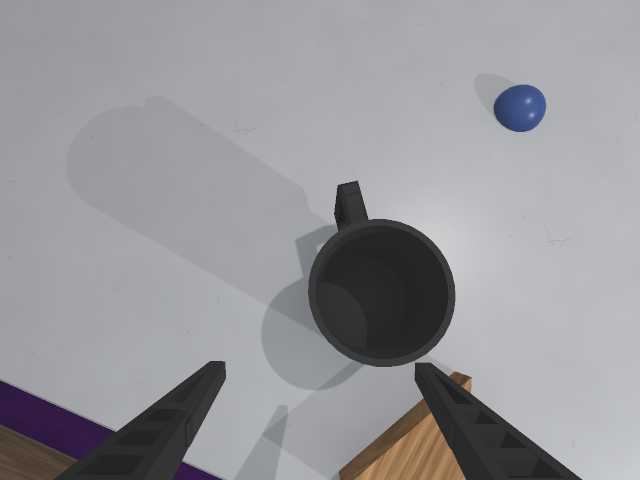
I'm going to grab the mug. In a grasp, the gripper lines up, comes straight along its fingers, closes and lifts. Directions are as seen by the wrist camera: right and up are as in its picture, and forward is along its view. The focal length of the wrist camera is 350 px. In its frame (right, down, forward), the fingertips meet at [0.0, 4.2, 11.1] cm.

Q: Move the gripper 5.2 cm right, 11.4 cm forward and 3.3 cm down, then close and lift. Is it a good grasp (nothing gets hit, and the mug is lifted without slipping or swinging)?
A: No
